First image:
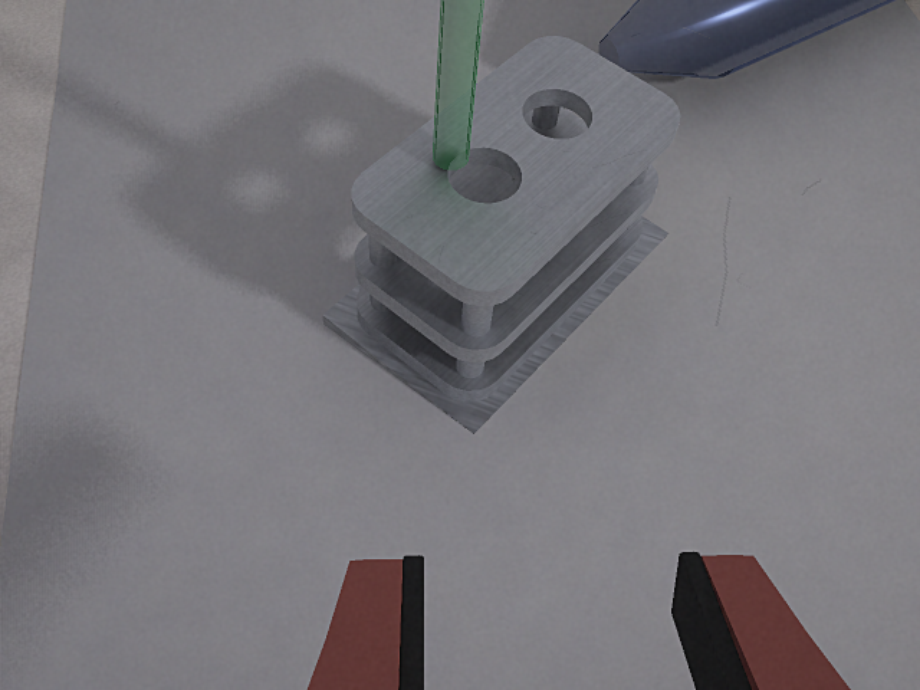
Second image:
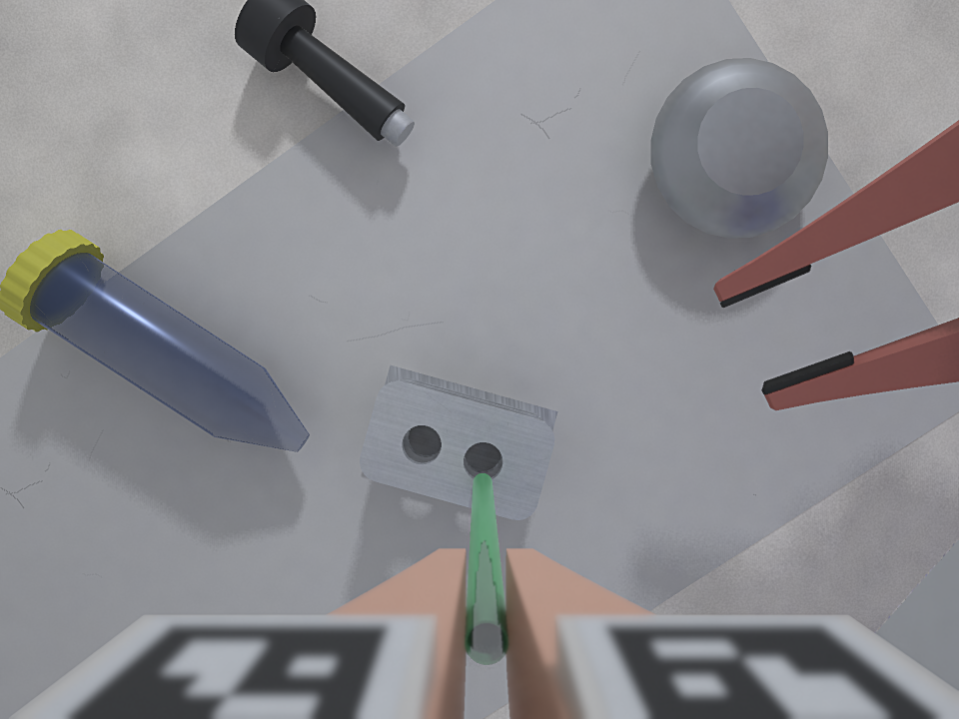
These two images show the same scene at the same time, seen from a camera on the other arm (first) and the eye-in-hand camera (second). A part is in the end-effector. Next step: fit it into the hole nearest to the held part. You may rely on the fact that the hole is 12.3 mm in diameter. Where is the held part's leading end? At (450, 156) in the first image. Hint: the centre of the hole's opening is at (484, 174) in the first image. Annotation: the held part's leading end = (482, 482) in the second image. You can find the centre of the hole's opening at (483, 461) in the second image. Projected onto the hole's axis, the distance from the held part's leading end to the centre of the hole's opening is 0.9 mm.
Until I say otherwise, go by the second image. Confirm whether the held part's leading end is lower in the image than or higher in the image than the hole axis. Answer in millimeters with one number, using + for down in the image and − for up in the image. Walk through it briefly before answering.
Leading end at (482, 482), hole at (483, 461)
Gap along the axis ≈ 0.9 mm
Pushed straight in, it lands at (482, 482)
Its miss has a component of 20.5 px down in the image
Scale that way ≈ 3.22 px/mm
Offset = 20.5 / 3.22 = 6.4 mm
Answer: +6.4
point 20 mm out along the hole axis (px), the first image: (496, 81)
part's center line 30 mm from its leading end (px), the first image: (462, 5)
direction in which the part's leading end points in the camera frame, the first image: [-0.06, 0.55, 0.83]
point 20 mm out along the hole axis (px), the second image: (483, 472)
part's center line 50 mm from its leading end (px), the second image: (483, 519)
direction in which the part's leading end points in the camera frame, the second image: [0.00, 0.00, 1.00]
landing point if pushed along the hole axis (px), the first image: (450, 160)
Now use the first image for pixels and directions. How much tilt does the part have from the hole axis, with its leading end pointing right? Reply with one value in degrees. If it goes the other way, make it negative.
0
